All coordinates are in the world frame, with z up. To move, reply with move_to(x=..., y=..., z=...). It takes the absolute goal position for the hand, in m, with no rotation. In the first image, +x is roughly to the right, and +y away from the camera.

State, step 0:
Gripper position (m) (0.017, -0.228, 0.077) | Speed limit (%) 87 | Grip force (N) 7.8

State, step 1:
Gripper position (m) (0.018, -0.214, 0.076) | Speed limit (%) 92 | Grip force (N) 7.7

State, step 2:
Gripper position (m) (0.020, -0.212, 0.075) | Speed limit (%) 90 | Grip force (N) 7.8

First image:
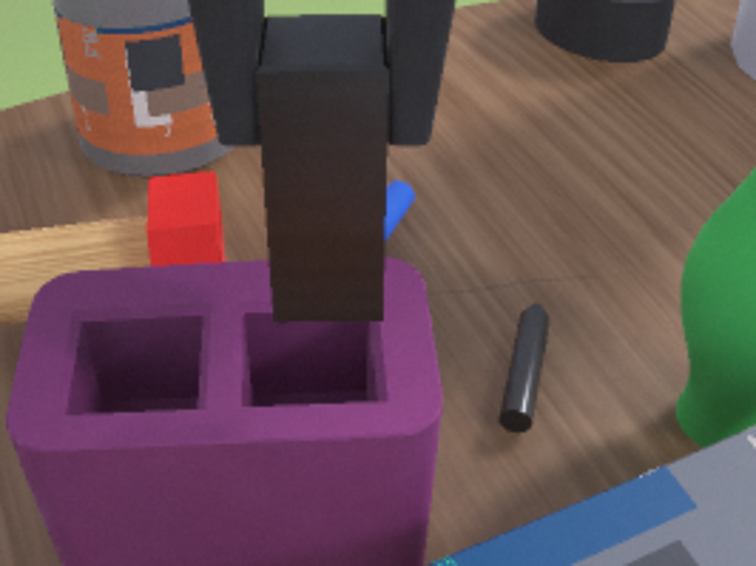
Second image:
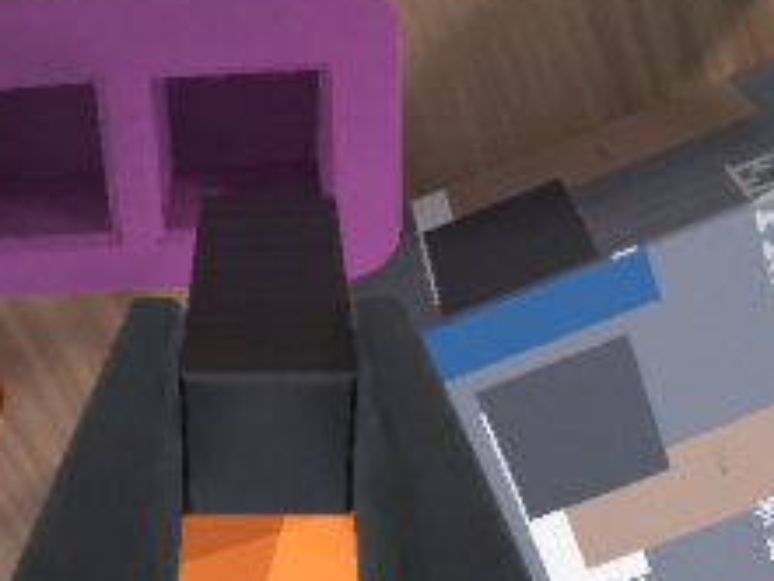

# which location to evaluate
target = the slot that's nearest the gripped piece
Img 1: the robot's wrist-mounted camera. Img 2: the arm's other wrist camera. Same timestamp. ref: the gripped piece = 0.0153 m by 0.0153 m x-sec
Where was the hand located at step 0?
(0.017, -0.228, 0.077)
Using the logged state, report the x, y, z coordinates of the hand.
(0.020, -0.212, 0.075)
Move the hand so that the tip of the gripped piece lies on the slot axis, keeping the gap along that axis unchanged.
move_to(x=0.016, y=-0.207, z=0.075)
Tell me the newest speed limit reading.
90%
